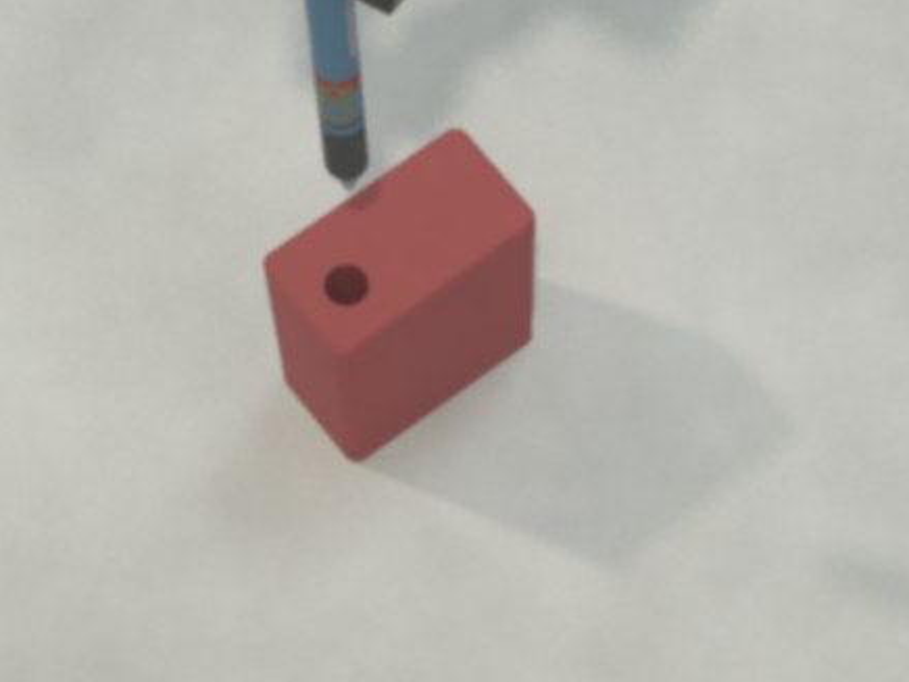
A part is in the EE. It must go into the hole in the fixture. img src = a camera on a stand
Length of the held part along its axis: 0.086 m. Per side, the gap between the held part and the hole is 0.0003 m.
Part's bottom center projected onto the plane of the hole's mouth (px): x=358, y=266
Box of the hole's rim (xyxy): [323, 264, 369, 306]
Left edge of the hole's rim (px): x=323, y=287

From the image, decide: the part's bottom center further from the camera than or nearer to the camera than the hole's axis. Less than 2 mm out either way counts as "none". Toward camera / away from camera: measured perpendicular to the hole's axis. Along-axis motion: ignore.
Further

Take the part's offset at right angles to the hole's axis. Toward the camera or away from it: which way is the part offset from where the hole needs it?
Away
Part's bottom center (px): x=349, y=191
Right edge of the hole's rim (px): x=369, y=282
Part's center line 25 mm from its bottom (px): x=341, y=112
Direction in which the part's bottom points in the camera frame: [-0.01, 0.29, 0.96]
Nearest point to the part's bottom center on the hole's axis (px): x=337, y=210

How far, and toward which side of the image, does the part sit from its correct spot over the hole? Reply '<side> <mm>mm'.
right 2.3mm

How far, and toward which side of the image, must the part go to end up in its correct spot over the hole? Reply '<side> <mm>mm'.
left 2.3mm
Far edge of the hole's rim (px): x=344, y=264
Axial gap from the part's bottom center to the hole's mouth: 27.0 mm
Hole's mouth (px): x=346, y=285
